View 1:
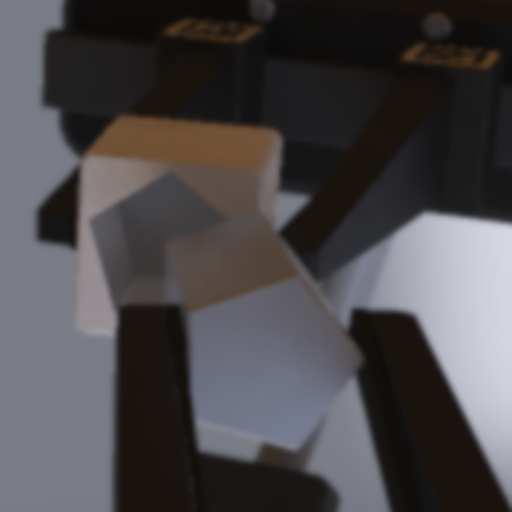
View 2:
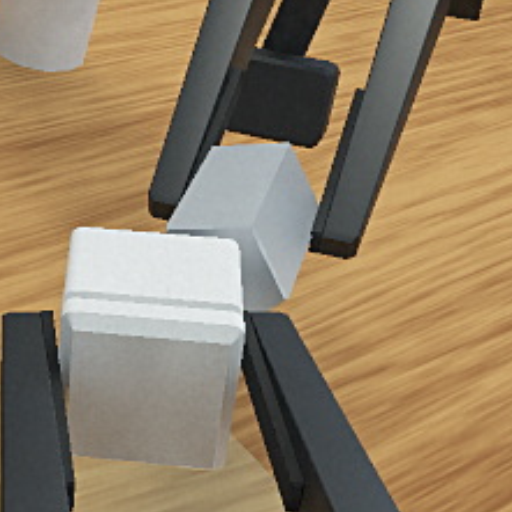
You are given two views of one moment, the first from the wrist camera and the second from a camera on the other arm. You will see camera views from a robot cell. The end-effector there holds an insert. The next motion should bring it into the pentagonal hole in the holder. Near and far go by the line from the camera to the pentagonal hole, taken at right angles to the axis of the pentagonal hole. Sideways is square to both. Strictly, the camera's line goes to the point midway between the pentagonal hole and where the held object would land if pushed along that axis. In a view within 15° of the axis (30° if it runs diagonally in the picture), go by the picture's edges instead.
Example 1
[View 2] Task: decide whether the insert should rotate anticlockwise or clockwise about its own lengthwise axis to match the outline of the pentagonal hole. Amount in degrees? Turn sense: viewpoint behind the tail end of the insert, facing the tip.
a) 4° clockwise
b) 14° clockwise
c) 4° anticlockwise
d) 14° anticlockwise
d
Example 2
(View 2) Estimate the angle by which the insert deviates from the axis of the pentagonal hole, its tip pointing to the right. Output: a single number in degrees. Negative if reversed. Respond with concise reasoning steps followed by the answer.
Tip at (215, 280)
30 mm back along its center line: (252, 201)
If it were straight, that would be at (211, 182)
The difference has a component of 41.0 px to the right
At about 5.95 px/mm, that's 41.0 / 5.95 = 6.9 mm
Its tail end leans asin(6.9 / 30) = 13° that way, so its tip points to the left
=> -13
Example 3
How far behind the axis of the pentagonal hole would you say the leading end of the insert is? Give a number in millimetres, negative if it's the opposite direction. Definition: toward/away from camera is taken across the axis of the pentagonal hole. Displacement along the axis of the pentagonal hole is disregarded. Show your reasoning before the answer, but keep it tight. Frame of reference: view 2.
Tip at (215, 280), pentagonal hole at (147, 303)
Gap along the axis ≈ 3.9 mm
Pushed straight in, it lands at (215, 294)
Its miss has a component of 9.2 px toward the viewer
Scale that way ≈ 5.39 px/mm
Offset = 9.2 / 5.39 = 1.7 mm
=> -1.7
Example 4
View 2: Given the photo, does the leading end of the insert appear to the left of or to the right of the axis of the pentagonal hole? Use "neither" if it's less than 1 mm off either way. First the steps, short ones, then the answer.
Tip at (215, 280), pentagonal hole at (147, 303)
Gap along the axis ≈ 3.9 mm
Pushed straight in, it lands at (215, 294)
Its miss has a component of 67.9 px to the right
Scale that way ≈ 6.65 px/mm
Offset = 67.9 / 6.65 = 10.2 mm
=> right
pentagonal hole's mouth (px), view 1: (166, 252)
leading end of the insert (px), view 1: (233, 288)
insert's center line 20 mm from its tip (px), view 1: (252, 329)
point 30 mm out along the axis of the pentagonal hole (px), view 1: (122, 326)
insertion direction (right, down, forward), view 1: [0.24, -0.28, 0.93]
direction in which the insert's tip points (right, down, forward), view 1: [0.00, -0.22, 0.98]
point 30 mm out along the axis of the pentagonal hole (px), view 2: (151, 203)
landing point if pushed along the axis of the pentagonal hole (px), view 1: (237, 279)
